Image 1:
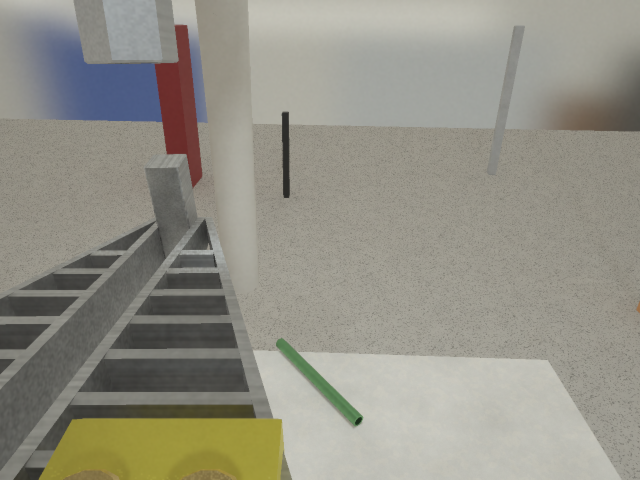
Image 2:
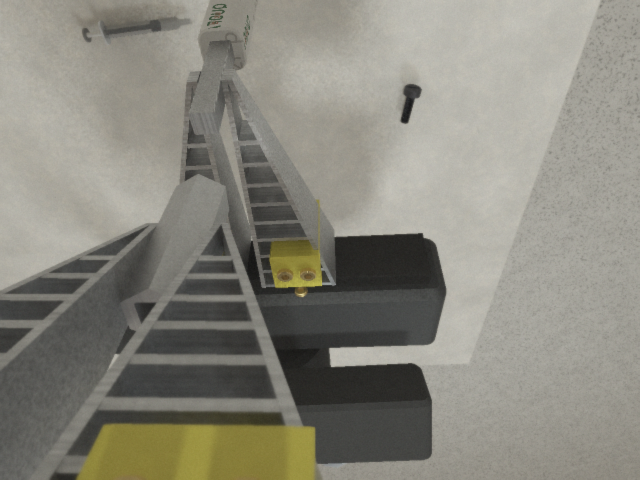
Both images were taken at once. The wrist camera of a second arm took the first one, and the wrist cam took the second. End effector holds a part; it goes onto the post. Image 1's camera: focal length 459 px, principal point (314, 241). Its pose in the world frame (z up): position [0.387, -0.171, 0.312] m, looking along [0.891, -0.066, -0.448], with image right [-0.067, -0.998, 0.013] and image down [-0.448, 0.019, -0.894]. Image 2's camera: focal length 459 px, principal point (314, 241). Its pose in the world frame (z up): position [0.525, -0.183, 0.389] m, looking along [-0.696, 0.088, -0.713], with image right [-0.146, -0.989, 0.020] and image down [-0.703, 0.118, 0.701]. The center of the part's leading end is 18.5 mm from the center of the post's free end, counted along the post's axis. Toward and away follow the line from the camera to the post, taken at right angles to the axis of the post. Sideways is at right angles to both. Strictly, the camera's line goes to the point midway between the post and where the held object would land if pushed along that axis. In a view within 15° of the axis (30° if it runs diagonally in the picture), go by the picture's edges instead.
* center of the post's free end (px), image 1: (165, 160)
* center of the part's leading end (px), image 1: (133, 63)
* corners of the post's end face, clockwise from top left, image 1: (153, 154), (187, 154), (178, 167), (142, 168)
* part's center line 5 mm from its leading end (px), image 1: (128, 26)
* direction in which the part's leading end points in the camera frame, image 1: [0.02, 0.94, 0.35]
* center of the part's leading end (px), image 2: (203, 197)
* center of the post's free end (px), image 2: (204, 123)
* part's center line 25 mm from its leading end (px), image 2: (175, 269)
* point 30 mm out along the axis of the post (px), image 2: (181, 212)
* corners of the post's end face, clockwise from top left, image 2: (187, 113), (213, 112), (219, 133), (194, 134)
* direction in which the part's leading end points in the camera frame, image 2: [0.02, -0.62, 0.78]
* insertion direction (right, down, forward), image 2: [0.00, -0.77, 0.64]
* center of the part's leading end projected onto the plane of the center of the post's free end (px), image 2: (214, 147)
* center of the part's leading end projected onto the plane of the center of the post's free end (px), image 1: (158, 177)
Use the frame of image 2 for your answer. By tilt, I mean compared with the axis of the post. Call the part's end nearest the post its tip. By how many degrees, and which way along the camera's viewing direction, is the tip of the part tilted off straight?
11° away from the camera
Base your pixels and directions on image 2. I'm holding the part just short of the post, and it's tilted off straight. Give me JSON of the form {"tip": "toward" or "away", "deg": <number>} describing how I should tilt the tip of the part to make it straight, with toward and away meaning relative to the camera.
{"tip": "toward", "deg": 11}
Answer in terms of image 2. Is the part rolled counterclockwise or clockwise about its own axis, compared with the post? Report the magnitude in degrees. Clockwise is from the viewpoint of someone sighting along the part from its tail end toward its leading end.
clockwise, 3°
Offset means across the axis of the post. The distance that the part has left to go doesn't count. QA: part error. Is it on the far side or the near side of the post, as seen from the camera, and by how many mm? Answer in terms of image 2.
Far side, 6 mm
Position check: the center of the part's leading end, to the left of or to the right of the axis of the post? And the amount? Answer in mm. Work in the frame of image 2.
right, 4 mm
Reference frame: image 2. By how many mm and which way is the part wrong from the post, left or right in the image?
4 mm right
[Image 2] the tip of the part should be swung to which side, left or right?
left
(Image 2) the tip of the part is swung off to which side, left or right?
right
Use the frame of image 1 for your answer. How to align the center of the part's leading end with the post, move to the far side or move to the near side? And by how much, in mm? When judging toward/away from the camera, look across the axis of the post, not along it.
far side, 7 mm
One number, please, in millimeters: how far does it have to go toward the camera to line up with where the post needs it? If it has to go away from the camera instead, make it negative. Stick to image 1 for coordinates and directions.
-7 mm
